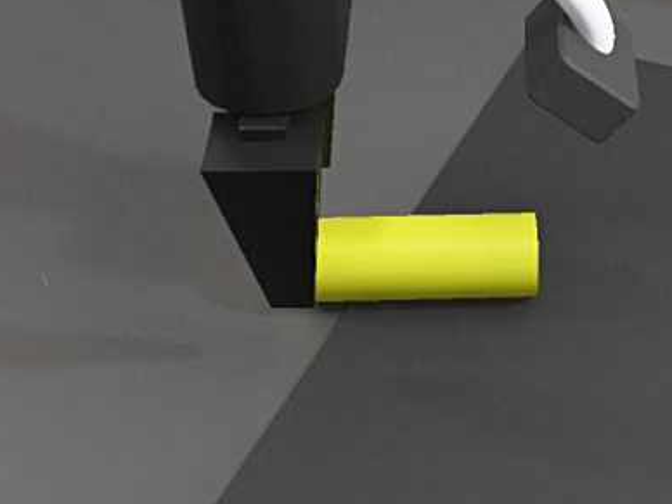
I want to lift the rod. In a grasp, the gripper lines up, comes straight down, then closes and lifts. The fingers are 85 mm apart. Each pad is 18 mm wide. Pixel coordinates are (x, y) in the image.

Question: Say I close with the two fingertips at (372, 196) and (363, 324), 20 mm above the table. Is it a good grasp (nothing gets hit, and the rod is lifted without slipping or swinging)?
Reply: Yes
